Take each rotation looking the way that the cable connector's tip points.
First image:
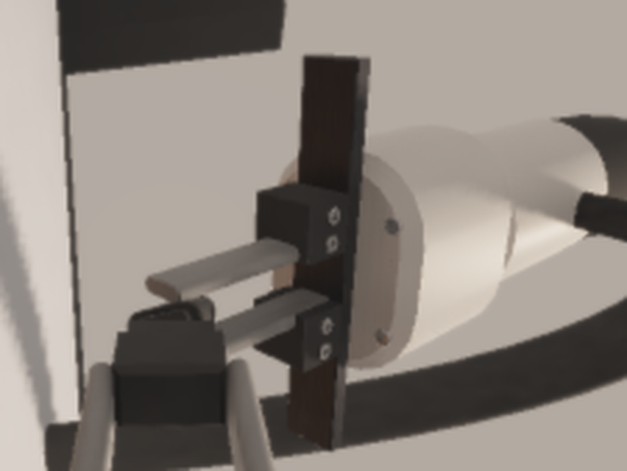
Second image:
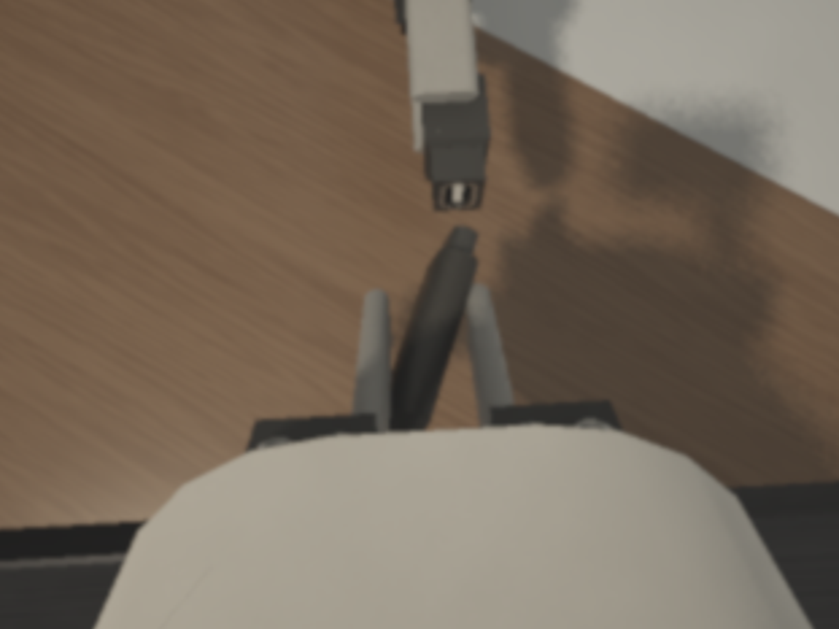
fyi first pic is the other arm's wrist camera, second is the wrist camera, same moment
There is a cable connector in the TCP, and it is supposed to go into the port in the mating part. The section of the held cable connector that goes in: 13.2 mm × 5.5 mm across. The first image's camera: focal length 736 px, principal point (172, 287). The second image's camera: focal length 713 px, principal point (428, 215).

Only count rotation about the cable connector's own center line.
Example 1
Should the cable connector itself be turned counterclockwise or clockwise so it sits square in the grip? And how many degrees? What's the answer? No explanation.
Counterclockwise, 14°
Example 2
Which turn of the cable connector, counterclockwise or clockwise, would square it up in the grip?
Counterclockwise
